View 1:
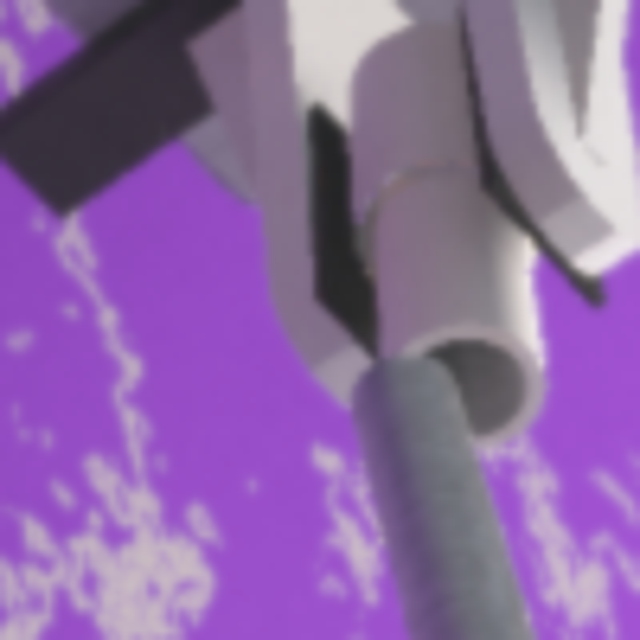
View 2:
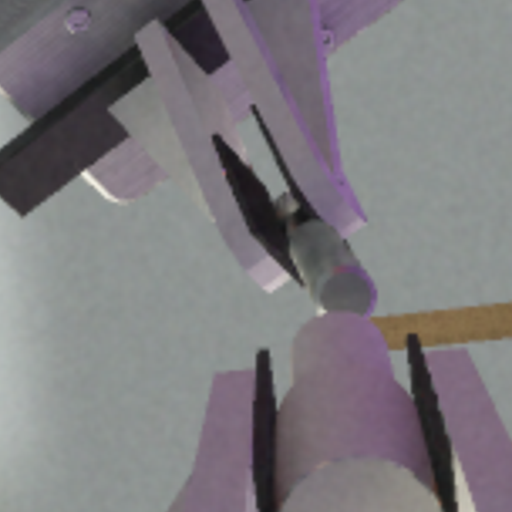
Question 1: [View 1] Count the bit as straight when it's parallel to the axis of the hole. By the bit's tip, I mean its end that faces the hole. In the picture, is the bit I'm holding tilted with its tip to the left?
Yes
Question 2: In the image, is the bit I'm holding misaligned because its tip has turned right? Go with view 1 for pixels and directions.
No
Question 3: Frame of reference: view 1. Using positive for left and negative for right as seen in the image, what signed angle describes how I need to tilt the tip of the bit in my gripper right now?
-7°
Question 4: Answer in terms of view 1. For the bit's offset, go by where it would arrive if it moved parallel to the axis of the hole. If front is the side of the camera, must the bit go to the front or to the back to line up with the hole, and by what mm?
To the back, 3.8 mm.
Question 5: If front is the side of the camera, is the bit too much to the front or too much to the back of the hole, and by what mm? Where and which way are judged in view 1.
Too much to the front, 3.8 mm.
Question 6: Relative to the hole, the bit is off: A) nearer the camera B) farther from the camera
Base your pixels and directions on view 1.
A
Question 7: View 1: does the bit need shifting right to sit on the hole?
yes
